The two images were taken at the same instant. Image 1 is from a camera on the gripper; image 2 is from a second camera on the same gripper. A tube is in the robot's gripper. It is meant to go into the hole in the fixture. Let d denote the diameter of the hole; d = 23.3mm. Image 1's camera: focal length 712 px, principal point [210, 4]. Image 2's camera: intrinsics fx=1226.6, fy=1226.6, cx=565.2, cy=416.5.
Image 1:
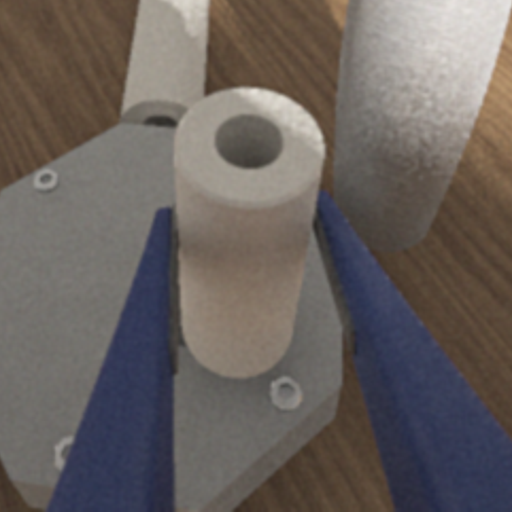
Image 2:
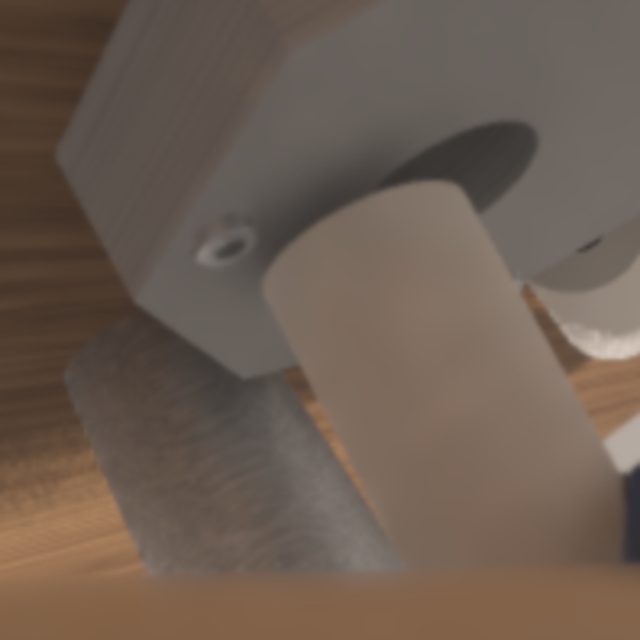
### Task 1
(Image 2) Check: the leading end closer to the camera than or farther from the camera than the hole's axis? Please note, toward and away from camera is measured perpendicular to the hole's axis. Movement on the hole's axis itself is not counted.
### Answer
closer

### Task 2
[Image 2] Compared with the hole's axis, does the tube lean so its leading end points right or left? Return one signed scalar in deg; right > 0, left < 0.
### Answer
2

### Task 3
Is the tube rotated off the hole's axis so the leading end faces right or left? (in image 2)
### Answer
right
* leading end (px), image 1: [237, 319]
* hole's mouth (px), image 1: [194, 292]
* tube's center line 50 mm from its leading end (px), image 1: [247, 171]
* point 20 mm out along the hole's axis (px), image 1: [189, 242]
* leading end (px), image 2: [366, 246]
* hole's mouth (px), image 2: [444, 191]
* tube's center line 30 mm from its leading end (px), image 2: [506, 508]
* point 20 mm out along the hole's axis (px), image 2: [539, 347]
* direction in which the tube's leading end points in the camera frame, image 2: [-0.48, -0.86, 0.17]
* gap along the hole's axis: 3.5 mm
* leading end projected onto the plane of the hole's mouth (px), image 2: [349, 218]
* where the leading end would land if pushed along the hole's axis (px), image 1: [237, 327]

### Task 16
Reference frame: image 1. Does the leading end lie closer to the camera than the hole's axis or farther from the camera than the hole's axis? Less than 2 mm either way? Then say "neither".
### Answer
closer

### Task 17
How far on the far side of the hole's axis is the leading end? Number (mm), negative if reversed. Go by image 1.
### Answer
-8.3

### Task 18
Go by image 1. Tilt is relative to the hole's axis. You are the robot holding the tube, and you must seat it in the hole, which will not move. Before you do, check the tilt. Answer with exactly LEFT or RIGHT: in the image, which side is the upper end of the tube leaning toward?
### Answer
RIGHT

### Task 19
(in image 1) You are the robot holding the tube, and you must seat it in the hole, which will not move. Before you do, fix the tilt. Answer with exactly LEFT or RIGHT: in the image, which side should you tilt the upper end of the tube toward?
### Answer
LEFT
